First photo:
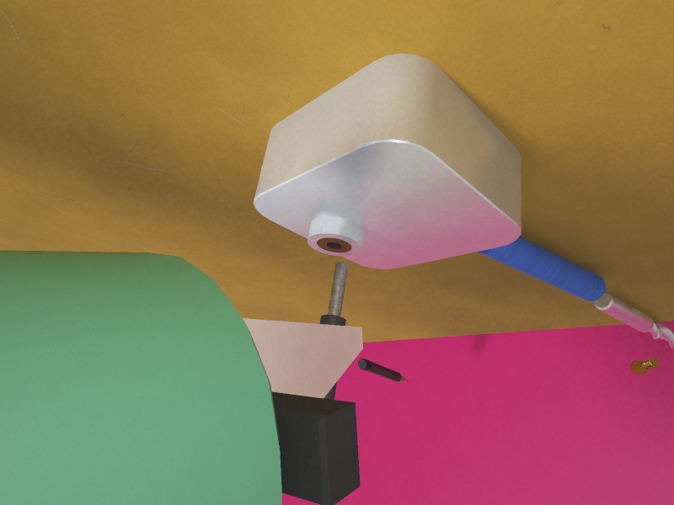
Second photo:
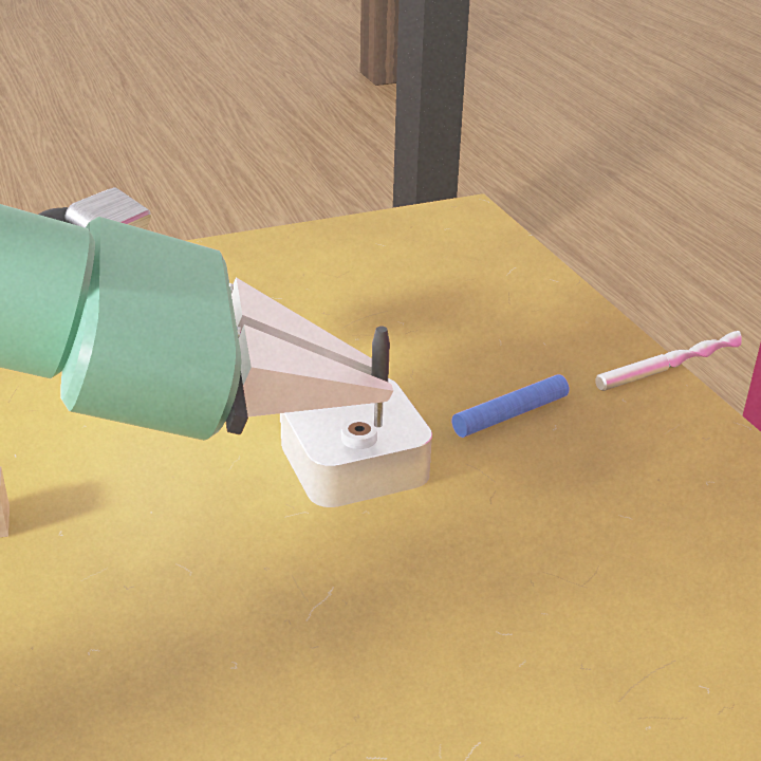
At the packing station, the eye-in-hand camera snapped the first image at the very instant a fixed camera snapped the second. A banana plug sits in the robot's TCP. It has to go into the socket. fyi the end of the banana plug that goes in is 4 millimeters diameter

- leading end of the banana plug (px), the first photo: (342, 263)
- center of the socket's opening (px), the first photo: (334, 245)
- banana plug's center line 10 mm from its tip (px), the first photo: (337, 293)
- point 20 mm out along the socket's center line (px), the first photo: (323, 309)
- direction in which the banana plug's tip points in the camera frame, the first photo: [0.15, -0.92, 0.36]
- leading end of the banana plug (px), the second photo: (378, 425)
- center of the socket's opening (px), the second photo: (359, 428)
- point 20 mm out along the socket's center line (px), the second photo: (360, 392)
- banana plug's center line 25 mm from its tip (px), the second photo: (379, 380)
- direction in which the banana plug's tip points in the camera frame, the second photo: [-0.03, 0.83, 0.56]
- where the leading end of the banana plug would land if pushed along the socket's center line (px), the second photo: (378, 429)
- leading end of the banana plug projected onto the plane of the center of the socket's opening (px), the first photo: (343, 256)
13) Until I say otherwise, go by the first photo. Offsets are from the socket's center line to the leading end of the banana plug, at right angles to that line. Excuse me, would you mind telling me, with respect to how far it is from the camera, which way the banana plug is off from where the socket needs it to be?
Too far from the camera
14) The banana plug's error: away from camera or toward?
Away from the camera.
